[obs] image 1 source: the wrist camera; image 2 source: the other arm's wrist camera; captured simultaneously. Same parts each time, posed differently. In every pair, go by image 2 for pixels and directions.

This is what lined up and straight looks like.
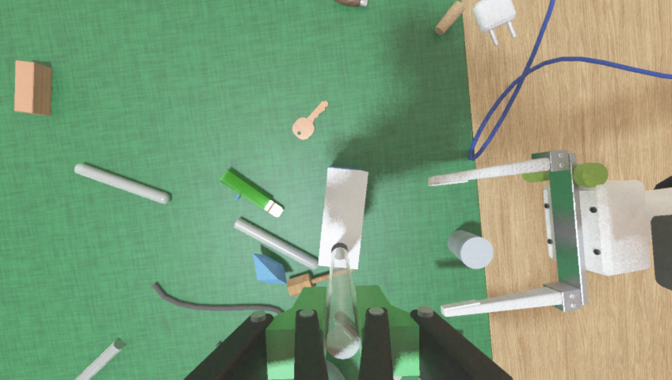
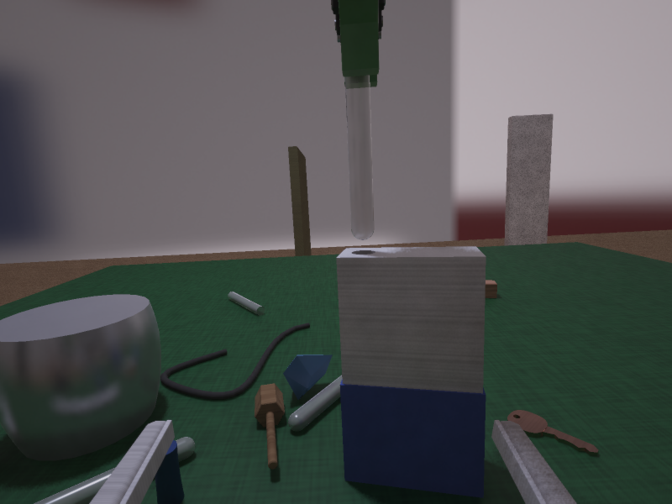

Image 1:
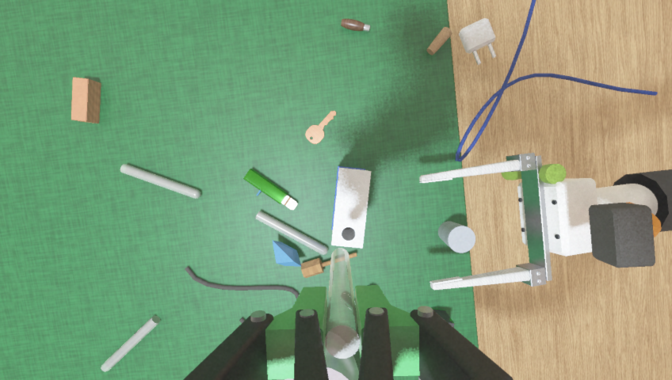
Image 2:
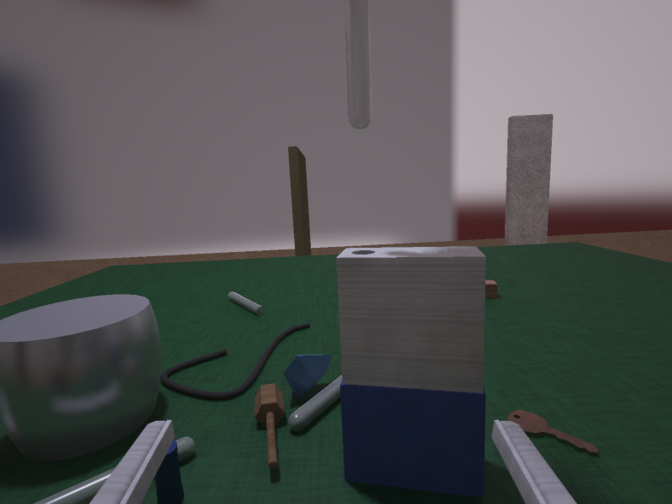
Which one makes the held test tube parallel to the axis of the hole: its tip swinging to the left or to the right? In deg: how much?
0.4° right
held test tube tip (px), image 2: (360, 129)
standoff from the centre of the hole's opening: 60.3 mm

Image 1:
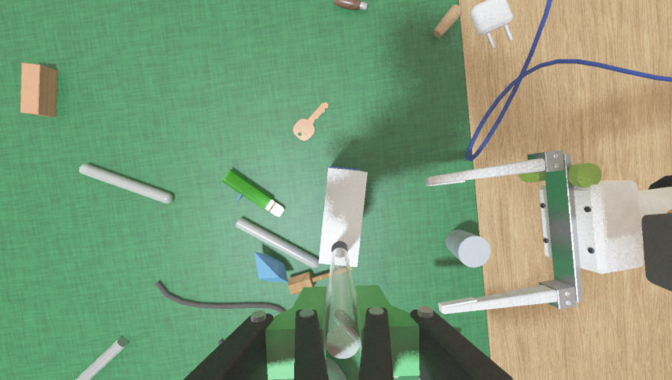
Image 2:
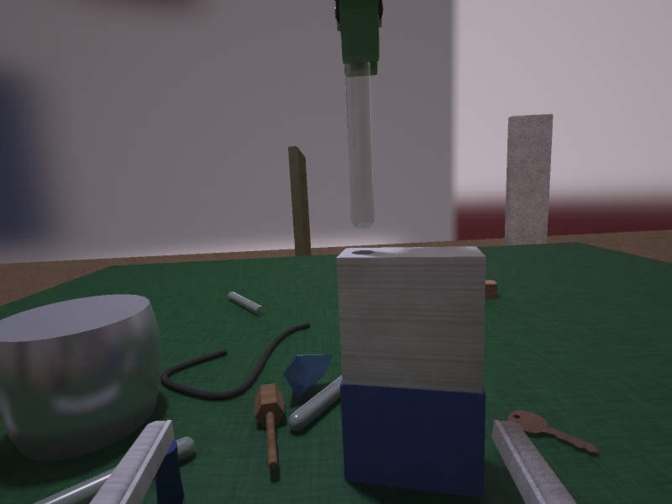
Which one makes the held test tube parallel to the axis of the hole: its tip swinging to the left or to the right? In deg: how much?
0.1° right
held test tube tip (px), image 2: (362, 228)
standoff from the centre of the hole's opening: 11.9 mm
